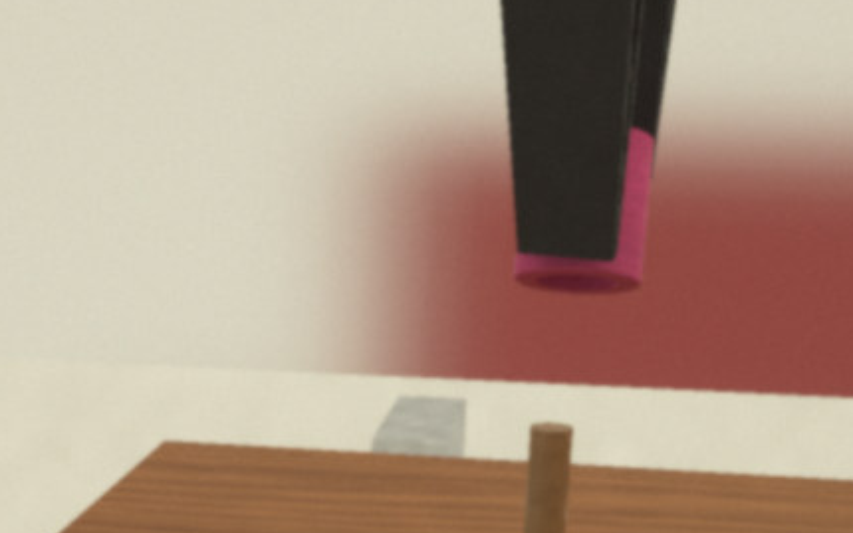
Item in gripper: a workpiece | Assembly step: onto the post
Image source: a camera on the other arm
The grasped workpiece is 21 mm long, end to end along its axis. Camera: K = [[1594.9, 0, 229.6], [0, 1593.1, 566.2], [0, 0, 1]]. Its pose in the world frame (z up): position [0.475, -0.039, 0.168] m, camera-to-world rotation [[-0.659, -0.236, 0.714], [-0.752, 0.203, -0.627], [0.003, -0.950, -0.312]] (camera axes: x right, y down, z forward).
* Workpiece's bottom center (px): (576, 282)
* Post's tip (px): (551, 427)
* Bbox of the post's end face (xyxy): [530, 422, 573, 432]
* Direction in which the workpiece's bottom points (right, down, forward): [-0.09, 1.00, -0.01]

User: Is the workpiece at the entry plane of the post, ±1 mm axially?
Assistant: No
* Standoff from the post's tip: 21.5 mm
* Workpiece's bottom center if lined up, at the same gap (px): (561, 281)
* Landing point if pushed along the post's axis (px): (566, 428)

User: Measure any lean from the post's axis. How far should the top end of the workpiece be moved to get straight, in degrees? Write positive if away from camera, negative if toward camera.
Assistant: -19.2°

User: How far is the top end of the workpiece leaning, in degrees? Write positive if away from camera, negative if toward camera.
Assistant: +19.2°

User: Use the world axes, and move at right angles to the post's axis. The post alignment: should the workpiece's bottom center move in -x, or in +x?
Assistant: +x

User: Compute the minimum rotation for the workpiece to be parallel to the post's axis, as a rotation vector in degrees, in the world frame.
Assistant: [-16, -10, 0]

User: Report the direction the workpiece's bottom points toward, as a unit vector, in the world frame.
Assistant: [-0.18, 0.28, -0.94]
